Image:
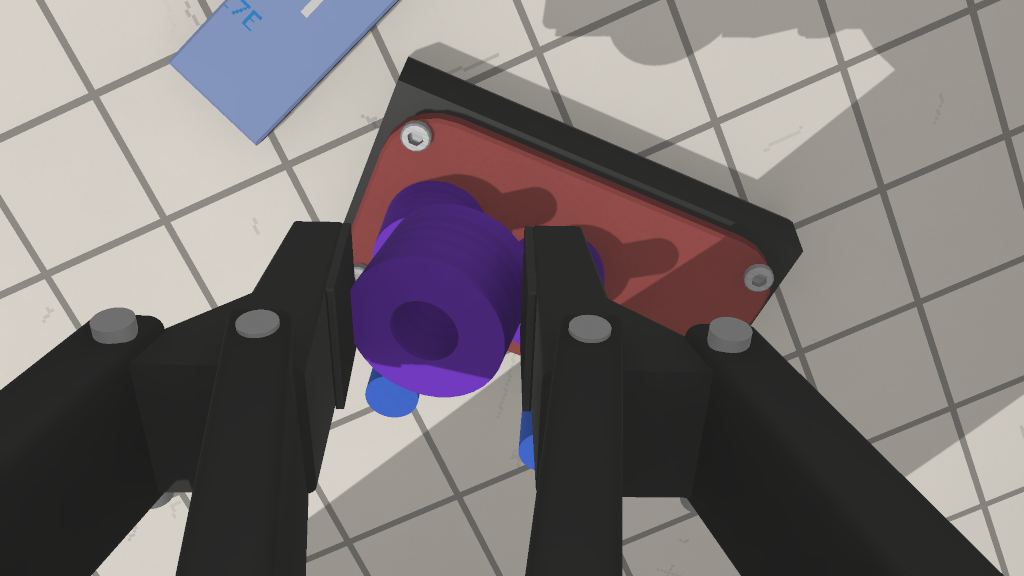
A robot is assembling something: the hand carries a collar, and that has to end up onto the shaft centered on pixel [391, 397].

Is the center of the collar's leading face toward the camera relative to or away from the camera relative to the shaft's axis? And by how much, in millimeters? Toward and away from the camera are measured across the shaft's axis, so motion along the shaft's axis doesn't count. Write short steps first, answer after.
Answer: Leading end at [459, 271], shaft at [391, 397]
Gap along the axis ≈ 5.5 mm
Pushed straight on, it lands at [463, 251]
Its miss has a component of 157.8 px toward the camera
Scale that way ≈ 5.11 px/mm
Offset = 157.8 / 5.11 = 30.9 mm
Answer: toward, 30.9 mm

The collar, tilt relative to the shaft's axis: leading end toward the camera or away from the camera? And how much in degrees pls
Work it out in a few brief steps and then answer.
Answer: Leading end at [459, 271]
10 mm back along its center line: [437, 309]
If it were straight, that would be at [451, 310]
The difference has a component of 3.4 px away from the camera
At about 6.02 px/mm, that's 3.4 / 6.02 = 0.6 mm
Its rear end leans asin(0.6 / 10) = 3° that way, so its leading end points toward the camera
Answer: toward, 3°

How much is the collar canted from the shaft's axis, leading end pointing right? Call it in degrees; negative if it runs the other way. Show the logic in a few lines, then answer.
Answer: Leading end at [459, 271]
10 mm back along its center line: [437, 309]
If it were straight, that would be at [451, 310]
The difference has a component of 14.5 px left
At about 7.38 px/mm, that's 14.5 / 7.38 = 2.0 mm
Its rear end leans asin(2.0 / 10) = 12° that way, so its leading end points right
Answer: 12

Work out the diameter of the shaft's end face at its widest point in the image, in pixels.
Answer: 53 px

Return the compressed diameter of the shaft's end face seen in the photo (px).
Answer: 40 px

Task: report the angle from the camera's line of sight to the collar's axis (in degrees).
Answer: 37°

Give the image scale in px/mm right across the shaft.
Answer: 6.1
